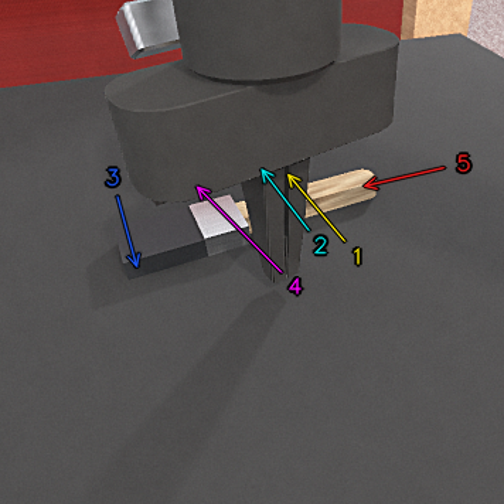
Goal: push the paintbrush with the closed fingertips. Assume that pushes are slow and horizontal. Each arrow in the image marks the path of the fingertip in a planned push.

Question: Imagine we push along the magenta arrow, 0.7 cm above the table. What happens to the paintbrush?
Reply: It slides, and turns clockwise by about 35° (seen from above).
